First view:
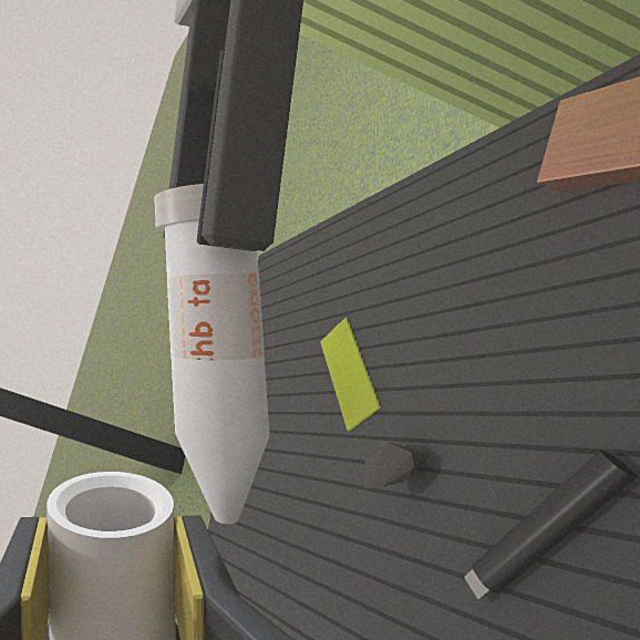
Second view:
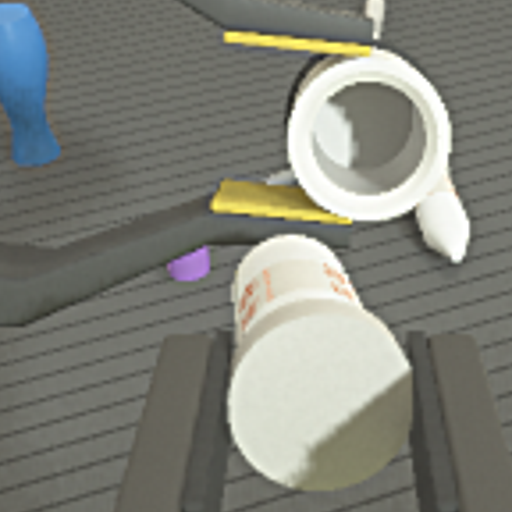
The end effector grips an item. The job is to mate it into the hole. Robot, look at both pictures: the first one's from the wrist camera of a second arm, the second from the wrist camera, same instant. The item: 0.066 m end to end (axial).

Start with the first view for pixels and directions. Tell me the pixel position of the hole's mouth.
(110, 500)
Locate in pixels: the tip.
(226, 518)
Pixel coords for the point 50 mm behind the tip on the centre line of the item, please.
(211, 269)
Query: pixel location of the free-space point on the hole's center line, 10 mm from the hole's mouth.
(109, 456)
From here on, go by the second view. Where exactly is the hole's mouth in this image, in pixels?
(369, 140)
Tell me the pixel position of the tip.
(282, 265)
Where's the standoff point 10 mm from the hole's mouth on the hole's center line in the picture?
(371, 149)
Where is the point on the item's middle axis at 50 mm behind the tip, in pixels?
(309, 359)
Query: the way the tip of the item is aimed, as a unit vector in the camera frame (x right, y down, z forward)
[-0.11, -0.26, 0.96]
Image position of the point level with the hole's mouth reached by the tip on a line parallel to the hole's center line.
(283, 261)
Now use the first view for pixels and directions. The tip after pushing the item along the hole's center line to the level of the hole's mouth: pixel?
(226, 532)
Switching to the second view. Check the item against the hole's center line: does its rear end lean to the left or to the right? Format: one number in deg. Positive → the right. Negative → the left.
+6.1
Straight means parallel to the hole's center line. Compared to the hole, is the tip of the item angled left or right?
Left.
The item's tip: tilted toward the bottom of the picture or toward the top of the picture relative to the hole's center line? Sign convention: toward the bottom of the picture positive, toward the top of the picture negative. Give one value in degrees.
+0.6
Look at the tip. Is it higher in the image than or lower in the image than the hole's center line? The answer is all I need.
lower
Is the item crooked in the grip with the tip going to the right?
no
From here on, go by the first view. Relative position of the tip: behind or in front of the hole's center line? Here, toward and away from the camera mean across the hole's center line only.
in front
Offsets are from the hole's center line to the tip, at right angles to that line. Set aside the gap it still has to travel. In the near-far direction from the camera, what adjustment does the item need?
Move it farther from the camera.
